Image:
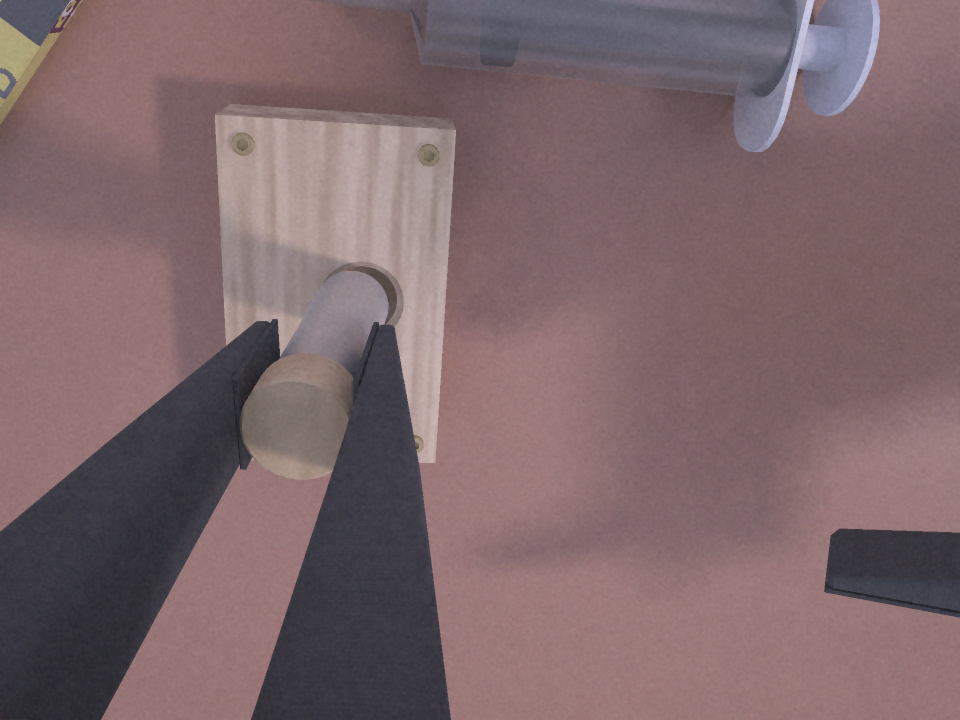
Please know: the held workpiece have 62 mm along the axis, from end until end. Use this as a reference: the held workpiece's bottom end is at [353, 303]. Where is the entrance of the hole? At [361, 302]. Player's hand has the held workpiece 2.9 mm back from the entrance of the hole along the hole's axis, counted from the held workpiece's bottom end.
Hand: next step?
Swing the held workpiece's tail end 6° to the right, pivoting on its tip. Shift the held workpiece 1.7 mm to the right and 0.5 mm away from the viewer. Then push it straight in.
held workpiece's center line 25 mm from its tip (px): [335, 344]
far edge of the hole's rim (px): [357, 334]
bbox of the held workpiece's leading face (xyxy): [323, 274, 383, 331]
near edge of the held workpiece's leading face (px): [356, 274]
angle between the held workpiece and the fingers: 0°
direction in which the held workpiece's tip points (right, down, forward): [0.00, -0.39, 0.92]
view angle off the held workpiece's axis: 21°
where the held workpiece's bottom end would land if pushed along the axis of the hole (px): [354, 299]
